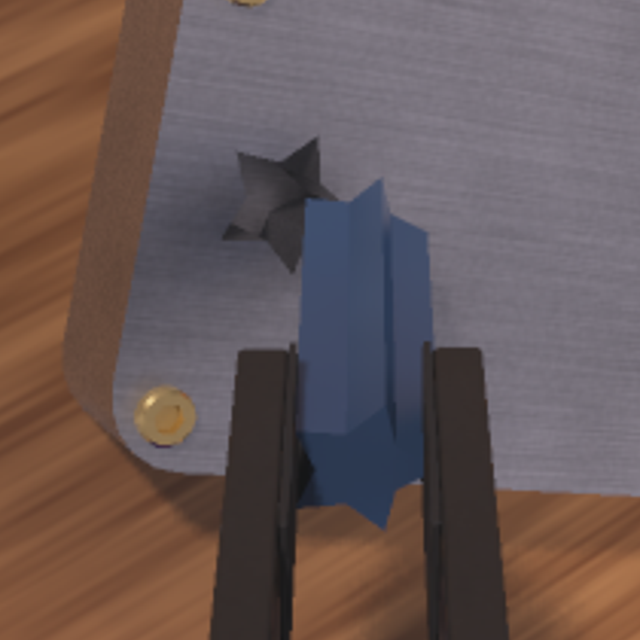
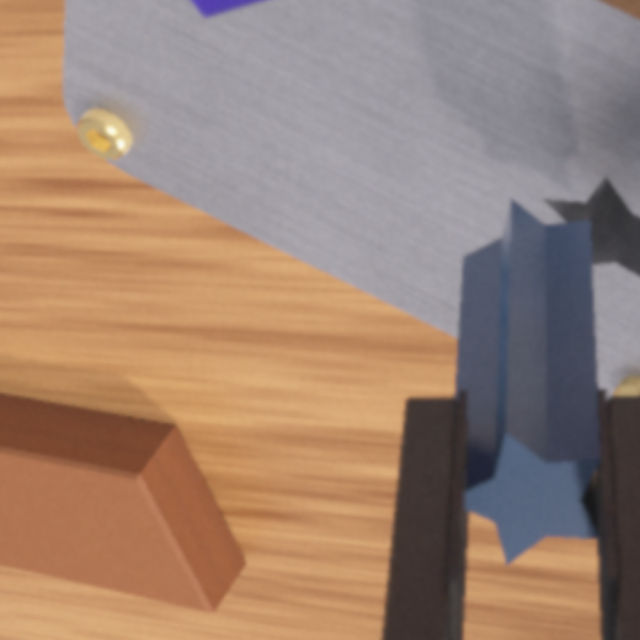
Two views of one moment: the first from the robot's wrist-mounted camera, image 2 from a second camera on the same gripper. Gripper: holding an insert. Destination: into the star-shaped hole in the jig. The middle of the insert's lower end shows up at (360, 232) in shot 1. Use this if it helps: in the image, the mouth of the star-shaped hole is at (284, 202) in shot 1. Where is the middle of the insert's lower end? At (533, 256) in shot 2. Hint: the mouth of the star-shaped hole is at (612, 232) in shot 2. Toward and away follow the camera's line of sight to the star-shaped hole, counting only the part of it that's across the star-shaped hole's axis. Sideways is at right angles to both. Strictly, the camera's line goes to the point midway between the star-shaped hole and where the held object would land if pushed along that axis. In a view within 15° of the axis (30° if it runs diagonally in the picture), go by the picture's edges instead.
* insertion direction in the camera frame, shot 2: [0.38, -0.62, 0.69]

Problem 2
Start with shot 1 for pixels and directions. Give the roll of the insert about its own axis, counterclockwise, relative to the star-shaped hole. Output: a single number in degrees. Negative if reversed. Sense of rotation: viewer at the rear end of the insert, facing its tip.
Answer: +15
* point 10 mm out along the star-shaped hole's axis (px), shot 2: (568, 307)
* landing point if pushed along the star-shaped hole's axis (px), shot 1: (329, 218)
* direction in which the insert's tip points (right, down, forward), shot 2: [-0.06, -0.42, 0.91]

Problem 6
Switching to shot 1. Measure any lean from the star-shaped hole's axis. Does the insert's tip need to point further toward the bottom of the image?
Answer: Yes

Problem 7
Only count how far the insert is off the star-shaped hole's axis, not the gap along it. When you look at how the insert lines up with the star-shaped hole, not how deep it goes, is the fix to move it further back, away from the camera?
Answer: No

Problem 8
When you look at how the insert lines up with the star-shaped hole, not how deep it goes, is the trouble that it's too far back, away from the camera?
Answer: Yes
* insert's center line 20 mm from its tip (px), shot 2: (532, 377)

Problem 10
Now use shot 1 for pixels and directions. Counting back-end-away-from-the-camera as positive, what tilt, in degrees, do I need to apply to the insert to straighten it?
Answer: 14 degrees

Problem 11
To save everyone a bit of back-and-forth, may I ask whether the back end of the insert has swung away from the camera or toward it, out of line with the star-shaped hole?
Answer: Toward
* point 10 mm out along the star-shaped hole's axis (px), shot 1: (326, 221)
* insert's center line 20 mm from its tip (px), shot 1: (360, 350)
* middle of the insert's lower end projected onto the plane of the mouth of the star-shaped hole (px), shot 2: (566, 202)
